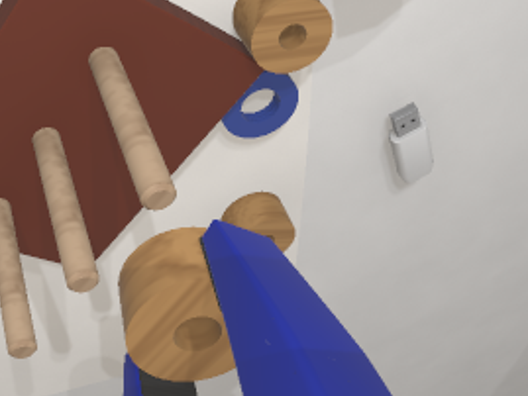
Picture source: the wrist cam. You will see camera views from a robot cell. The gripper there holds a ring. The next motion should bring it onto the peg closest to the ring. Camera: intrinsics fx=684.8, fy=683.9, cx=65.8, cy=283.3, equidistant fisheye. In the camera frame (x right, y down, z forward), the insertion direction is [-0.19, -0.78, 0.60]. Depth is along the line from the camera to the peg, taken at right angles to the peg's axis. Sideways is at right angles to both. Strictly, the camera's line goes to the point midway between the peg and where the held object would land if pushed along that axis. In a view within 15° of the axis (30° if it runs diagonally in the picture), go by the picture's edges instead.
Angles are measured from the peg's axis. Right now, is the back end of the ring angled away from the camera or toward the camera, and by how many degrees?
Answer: Toward the camera, 13.6 degrees

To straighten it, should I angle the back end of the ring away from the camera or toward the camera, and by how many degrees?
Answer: Away from the camera, 13.6 degrees

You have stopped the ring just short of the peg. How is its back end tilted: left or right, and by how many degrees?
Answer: Left, 4.0°

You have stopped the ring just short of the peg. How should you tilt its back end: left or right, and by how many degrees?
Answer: Right, 4.0°
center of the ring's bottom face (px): [184, 279]
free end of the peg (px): [160, 200]
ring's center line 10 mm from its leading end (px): [192, 310]
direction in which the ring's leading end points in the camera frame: [-0.04, -0.66, 0.75]
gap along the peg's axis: 25 mm
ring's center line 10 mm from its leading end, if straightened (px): [197, 316]
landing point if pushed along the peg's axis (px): [154, 200]
